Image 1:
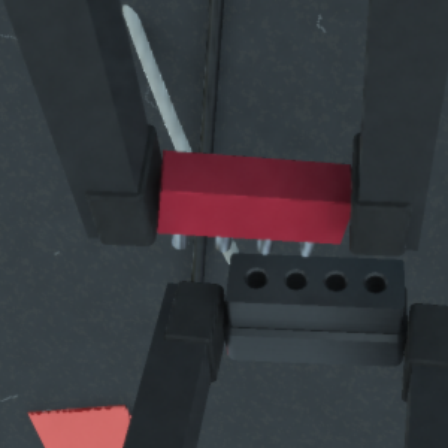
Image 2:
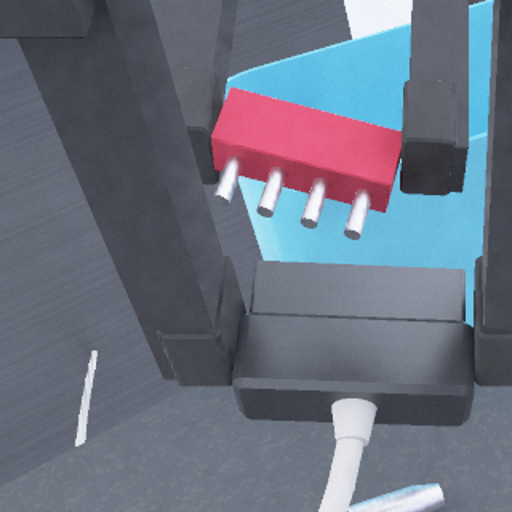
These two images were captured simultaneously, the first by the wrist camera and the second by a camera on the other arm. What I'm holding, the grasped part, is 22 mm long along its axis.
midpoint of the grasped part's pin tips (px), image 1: [243, 246]
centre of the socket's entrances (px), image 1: [316, 280]
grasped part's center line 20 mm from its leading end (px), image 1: [257, 184]
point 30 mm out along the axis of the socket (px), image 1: [316, 192]
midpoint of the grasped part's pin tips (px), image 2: [286, 217]
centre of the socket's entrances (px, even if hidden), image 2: [361, 282]
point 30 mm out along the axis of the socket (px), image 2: [368, 146]
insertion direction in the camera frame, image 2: [-0.01, 0.89, -0.45]
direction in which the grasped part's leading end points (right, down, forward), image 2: [-0.19, 0.86, -0.47]
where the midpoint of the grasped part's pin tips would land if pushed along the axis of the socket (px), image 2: [281, 277]
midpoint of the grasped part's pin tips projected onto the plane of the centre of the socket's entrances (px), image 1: [247, 280]

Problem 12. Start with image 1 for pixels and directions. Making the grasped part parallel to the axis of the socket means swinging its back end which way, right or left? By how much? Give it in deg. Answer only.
left, 10 degrees

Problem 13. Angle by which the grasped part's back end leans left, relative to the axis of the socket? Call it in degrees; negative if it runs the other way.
-10

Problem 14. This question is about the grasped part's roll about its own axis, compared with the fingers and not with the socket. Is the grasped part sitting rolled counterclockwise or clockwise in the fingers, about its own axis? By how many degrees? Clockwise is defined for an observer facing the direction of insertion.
counterclockwise, 6 degrees

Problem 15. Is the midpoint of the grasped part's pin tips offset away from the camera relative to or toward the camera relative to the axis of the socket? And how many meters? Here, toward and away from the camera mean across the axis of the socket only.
away, 0.0010 m

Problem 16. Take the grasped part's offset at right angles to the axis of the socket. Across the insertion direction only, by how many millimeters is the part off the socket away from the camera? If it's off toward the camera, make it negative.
+1.0 mm

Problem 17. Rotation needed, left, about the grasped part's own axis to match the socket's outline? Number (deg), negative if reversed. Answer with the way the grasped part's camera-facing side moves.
5

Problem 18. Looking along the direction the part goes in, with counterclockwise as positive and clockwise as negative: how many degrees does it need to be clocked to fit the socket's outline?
-5°
